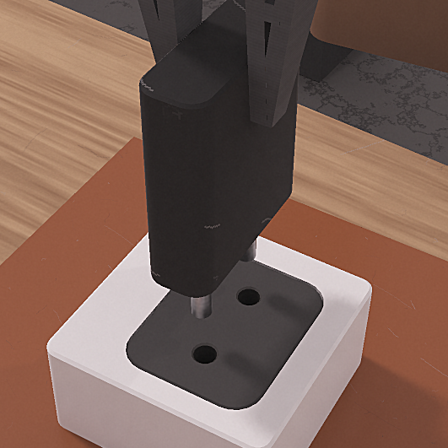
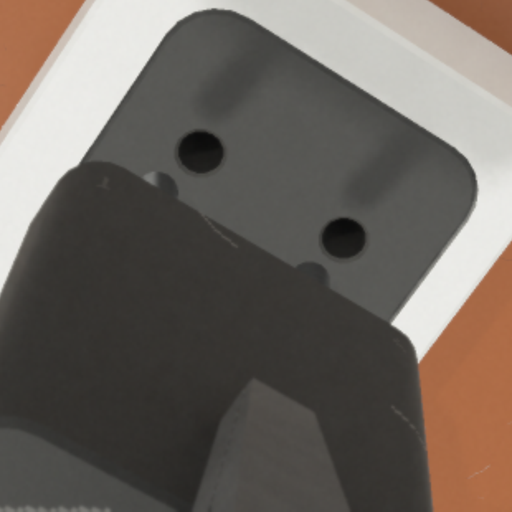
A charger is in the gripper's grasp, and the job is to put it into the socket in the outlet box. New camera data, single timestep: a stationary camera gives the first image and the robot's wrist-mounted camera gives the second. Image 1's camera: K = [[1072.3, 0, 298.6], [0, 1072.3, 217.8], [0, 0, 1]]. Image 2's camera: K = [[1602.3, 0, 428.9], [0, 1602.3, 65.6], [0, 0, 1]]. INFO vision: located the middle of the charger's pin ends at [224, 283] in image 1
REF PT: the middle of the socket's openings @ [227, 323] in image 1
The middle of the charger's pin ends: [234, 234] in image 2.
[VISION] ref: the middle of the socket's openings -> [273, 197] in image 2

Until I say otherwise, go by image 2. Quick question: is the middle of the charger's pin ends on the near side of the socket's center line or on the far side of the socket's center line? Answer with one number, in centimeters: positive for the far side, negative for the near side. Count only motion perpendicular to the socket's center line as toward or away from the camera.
0.09
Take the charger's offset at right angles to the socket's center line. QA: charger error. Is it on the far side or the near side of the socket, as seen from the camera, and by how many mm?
Far side, 0.9 mm
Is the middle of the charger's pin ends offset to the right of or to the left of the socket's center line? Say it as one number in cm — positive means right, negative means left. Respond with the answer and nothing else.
-0.38
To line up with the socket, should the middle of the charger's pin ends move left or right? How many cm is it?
Right, 0.38 cm
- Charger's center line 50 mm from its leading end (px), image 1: [225, 95]
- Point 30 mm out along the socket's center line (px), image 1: [230, 224]
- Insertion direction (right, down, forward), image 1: [-0.06, 0.72, 0.69]
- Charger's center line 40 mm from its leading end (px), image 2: [207, 437]
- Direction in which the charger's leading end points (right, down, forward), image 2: [-0.06, -0.32, 0.94]
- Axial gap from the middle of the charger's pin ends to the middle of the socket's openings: 0.87 cm
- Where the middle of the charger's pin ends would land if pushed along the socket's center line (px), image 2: [238, 202]
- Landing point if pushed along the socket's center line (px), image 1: [223, 310]
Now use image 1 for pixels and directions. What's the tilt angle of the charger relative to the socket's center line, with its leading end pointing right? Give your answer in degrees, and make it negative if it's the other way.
1
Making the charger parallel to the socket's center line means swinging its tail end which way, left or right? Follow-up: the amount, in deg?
Right, 1 deg
